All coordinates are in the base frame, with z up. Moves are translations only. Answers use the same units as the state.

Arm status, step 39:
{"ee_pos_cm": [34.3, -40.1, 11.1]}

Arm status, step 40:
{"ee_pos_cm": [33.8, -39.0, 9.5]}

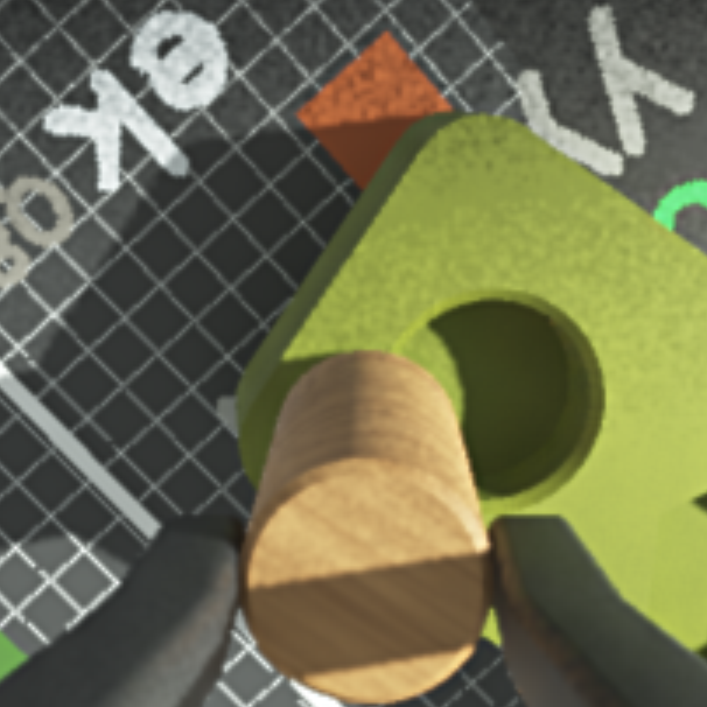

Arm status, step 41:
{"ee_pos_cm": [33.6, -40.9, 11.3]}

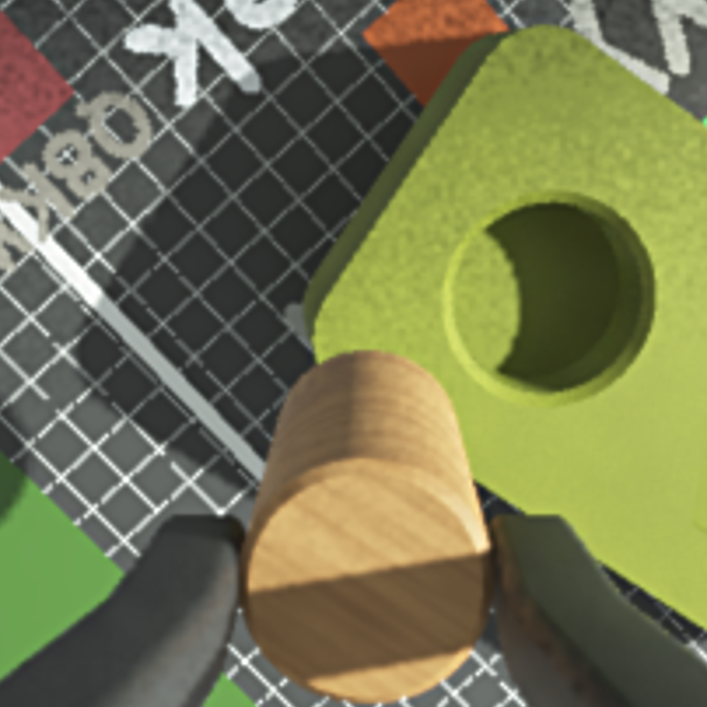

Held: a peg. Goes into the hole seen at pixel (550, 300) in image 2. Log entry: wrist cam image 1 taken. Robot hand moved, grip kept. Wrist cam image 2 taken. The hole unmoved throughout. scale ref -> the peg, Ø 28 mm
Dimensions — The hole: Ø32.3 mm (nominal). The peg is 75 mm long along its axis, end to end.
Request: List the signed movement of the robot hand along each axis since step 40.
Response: [-0.2, -1.9, 1.8]

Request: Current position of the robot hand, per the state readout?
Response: [33.6, -40.9, 11.3]
